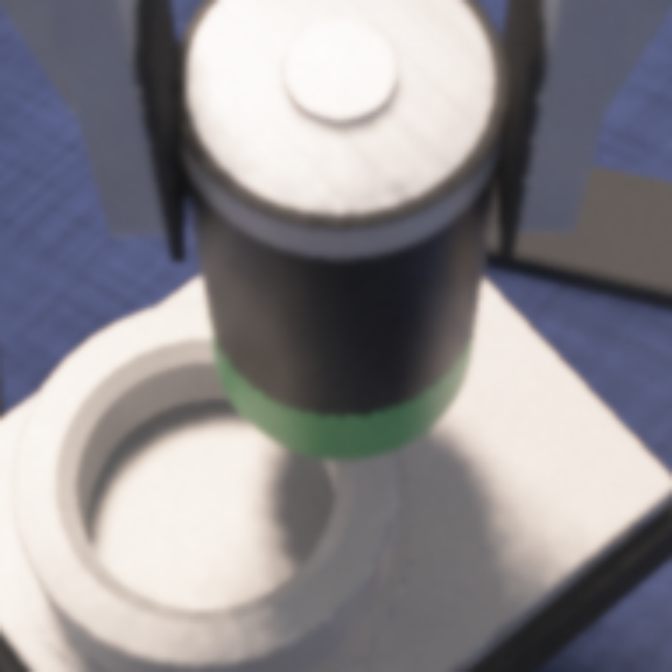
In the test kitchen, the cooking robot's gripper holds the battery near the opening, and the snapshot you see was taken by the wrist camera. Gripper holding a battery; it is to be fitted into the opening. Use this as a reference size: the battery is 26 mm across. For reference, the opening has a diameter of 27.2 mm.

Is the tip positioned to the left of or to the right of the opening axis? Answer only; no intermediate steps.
right

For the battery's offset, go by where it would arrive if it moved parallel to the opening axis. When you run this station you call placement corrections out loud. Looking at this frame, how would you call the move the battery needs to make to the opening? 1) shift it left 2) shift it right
1

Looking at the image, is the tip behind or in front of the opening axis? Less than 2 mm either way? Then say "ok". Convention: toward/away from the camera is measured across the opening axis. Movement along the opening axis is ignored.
behind
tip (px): (343,339)
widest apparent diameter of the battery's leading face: 260 px
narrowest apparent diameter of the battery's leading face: 236 px
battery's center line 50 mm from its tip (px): (340,77)
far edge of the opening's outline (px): (194,355)
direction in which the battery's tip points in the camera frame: [0.02, 0.42, 0.91]
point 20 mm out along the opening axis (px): (190,403)
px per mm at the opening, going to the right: 9.7
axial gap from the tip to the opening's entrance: 12.1 mm
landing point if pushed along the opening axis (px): (343,385)
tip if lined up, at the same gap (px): (196,433)
